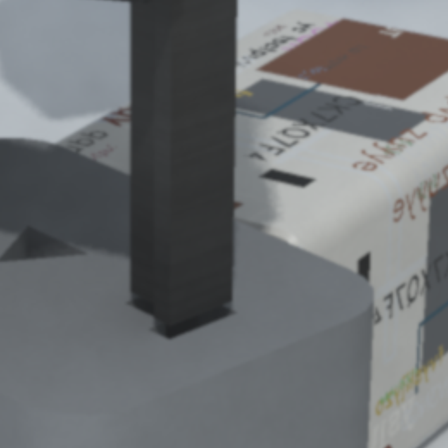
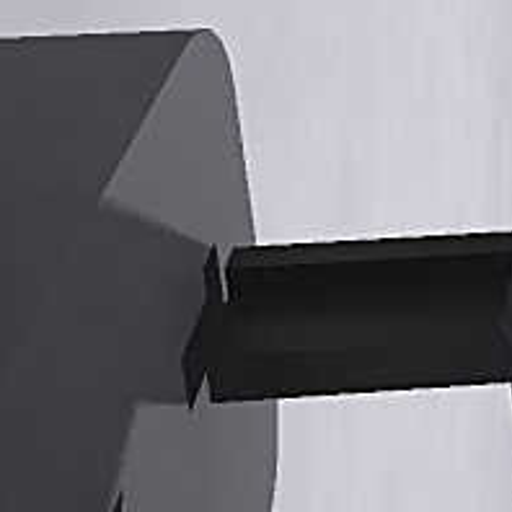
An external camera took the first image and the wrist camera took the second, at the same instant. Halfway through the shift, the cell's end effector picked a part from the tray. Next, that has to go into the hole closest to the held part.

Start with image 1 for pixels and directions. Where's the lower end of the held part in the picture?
(172, 299)
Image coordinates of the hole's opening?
(172, 311)
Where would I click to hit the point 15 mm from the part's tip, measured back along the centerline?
(173, 167)
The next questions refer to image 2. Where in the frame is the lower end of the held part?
(224, 337)
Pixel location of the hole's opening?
(205, 338)
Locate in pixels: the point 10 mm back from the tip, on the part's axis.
(366, 327)
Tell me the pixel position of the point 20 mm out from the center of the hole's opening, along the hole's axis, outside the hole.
(488, 320)
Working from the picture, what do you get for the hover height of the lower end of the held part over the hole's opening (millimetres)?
1
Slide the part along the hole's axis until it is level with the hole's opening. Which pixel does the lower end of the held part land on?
(205, 338)
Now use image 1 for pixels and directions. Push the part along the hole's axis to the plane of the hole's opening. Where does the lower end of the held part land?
(172, 311)
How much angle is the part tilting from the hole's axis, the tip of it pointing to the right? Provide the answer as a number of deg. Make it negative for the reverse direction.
0.0
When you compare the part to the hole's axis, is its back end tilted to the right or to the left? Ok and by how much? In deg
0.0°
